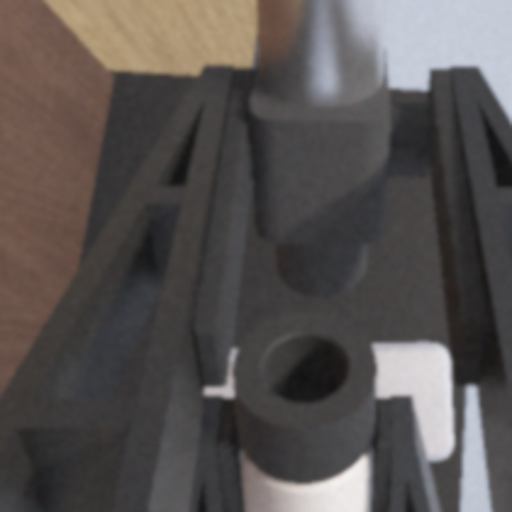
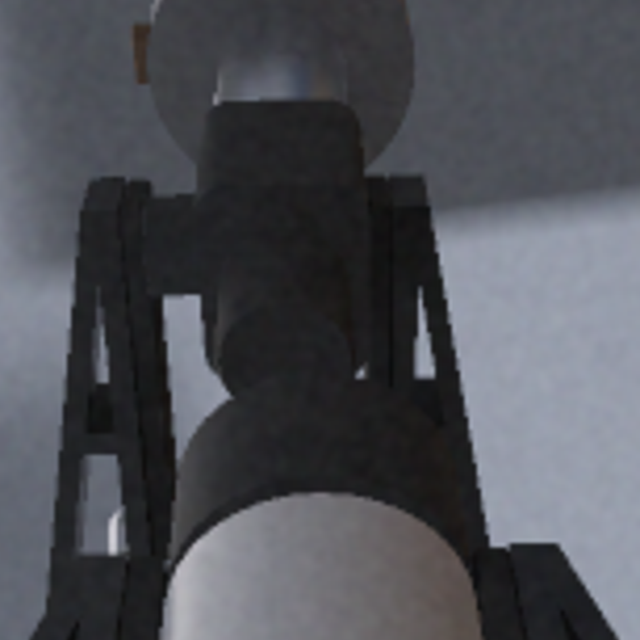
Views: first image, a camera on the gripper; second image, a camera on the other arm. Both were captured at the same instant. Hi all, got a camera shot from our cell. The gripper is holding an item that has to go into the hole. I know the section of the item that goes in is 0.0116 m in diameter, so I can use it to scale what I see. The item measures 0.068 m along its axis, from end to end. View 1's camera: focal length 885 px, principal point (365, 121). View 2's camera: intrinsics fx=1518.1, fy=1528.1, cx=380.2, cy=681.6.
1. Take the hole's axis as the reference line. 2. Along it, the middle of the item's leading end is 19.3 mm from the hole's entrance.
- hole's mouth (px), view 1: (305, 366)
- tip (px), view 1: (321, 267)
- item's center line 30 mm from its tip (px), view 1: (321, 64)
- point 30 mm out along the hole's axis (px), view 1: (301, 206)
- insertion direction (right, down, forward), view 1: [-0.02, 0.81, 0.58]
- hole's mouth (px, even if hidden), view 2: (317, 497)
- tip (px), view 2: (285, 363)
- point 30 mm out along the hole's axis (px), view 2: (312, 306)
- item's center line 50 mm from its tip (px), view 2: (282, 103)
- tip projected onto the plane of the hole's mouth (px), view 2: (285, 494)
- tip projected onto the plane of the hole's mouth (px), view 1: (322, 364)

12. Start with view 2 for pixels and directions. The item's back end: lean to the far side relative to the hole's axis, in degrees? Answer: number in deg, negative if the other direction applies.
-3.6

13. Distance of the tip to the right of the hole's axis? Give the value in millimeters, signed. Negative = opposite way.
-2.4

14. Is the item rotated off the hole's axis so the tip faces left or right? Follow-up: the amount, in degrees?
right, 0.4°

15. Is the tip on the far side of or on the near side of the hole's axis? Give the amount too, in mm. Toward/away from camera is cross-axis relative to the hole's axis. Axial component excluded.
near side, 0.3 mm
